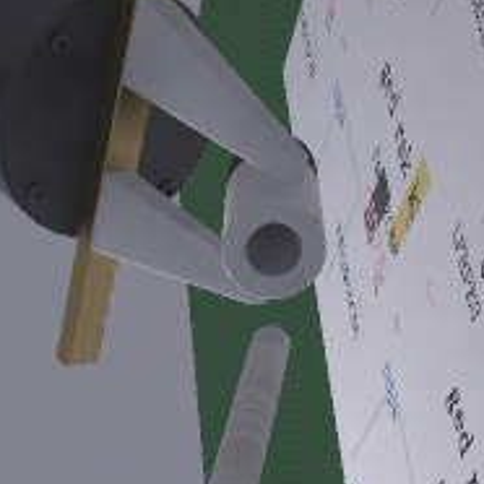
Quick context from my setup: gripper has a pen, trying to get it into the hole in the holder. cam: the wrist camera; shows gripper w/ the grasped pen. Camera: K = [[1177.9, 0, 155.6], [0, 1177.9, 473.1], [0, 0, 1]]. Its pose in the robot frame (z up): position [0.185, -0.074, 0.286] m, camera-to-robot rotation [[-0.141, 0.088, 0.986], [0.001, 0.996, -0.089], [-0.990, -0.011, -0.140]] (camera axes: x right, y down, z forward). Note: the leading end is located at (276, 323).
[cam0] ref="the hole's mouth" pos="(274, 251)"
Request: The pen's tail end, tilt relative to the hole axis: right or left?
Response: Left
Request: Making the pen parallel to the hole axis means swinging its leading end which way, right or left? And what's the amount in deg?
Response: Left, 7°
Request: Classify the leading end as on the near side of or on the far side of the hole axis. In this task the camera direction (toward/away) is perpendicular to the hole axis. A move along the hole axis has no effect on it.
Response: Far side
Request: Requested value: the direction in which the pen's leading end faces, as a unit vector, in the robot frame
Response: [0.75, -0.59, -0.30]
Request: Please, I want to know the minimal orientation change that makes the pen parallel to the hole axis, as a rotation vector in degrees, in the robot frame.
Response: [-4, -5, 1]
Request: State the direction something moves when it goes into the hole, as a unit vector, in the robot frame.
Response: [0.78, -0.60, -0.19]
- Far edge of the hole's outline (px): (274, 277)
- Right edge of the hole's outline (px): (302, 249)
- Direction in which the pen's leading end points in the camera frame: [0.19, -0.52, 0.83]
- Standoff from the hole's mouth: 4.1 mm
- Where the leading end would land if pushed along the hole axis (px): (276, 314)
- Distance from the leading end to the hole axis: 13.2 mm
